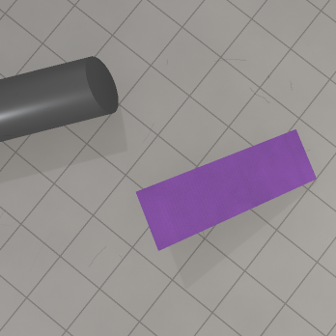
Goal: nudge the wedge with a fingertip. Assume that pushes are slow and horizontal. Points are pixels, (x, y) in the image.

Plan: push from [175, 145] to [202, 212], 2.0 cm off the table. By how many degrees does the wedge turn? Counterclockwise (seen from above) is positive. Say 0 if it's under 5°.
37

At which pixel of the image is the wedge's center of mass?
[213, 192]

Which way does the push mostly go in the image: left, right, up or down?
down
